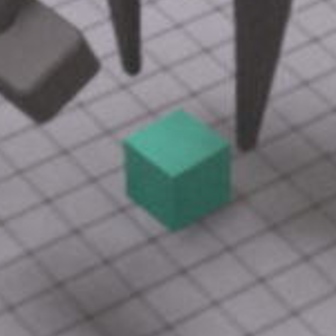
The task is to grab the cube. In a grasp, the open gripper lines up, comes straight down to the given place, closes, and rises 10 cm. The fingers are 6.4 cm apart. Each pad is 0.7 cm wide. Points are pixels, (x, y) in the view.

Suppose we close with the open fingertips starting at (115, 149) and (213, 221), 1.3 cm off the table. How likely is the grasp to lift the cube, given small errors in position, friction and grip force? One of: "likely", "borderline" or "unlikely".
likely
